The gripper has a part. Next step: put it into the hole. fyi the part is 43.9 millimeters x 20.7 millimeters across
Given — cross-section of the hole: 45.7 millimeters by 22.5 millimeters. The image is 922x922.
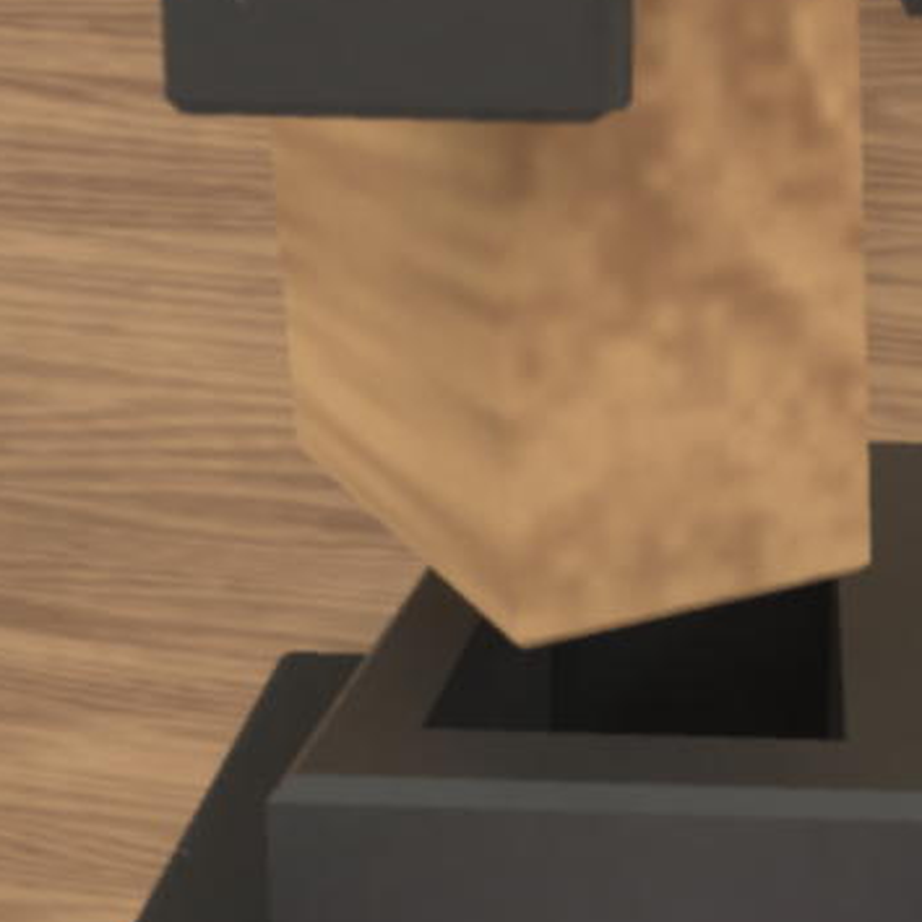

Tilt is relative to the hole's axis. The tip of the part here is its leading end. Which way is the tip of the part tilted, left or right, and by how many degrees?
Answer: Right, 3 degrees
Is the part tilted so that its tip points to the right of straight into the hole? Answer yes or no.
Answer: yes
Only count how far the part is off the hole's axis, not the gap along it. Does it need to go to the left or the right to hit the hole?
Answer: right
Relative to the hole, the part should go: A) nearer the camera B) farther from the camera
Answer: B
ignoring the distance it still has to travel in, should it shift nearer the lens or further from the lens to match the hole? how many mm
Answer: further from the lens, 2 mm
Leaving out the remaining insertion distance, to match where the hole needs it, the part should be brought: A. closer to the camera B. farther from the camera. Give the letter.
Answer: B
